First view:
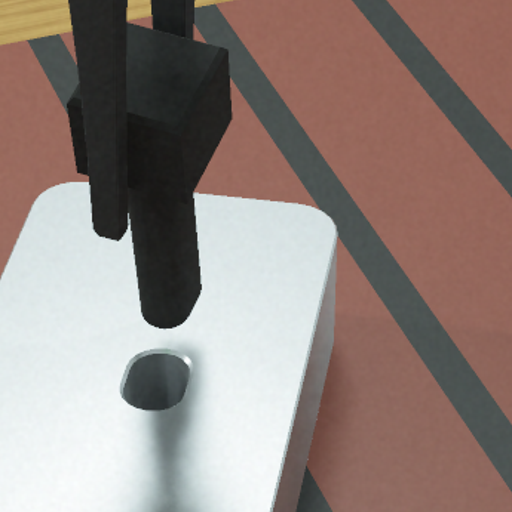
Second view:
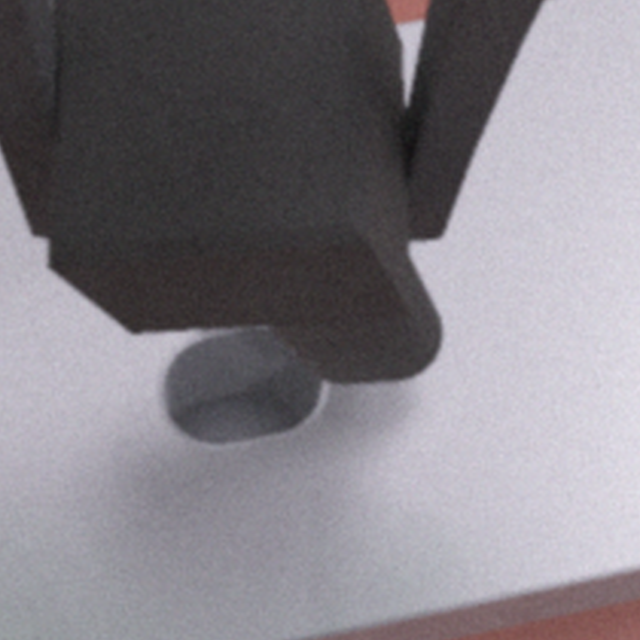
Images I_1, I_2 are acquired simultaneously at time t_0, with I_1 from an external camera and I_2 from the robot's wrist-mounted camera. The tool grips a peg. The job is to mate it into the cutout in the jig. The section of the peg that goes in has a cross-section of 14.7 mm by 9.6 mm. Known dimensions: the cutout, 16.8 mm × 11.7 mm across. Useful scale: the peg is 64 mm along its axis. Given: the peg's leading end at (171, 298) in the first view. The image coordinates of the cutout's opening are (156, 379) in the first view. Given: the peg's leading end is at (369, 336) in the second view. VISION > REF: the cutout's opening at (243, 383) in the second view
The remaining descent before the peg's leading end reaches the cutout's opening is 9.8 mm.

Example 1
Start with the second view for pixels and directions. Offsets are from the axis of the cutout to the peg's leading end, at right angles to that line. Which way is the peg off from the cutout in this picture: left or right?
right
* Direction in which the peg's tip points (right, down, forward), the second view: [0.21, 0.23, 0.95]
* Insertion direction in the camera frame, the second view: [-0.04, 0.30, 0.95]
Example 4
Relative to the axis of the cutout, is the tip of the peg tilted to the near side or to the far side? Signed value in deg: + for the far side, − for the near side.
+6
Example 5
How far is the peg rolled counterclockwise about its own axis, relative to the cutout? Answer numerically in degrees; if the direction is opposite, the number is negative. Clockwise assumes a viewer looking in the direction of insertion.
-12
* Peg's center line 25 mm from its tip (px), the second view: (320, 265)
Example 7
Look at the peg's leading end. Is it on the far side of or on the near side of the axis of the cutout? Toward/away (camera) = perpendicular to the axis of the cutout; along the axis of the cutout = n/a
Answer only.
Far side
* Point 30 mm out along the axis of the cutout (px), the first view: (152, 253)
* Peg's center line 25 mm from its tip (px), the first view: (162, 217)
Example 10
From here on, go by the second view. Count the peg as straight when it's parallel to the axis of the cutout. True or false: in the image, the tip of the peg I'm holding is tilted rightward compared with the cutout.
True
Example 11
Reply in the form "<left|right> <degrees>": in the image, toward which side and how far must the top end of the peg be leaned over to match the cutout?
right 14
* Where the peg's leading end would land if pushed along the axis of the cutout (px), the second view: (361, 364)
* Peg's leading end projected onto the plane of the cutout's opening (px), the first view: (172, 337)
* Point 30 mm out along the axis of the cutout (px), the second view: (247, 287)
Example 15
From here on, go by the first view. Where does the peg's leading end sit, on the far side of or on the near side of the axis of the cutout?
Far side
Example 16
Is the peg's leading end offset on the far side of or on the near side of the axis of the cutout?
Far side
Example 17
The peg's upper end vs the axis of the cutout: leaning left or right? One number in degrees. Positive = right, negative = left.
-3
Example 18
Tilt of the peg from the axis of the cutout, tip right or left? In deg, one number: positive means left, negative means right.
-3
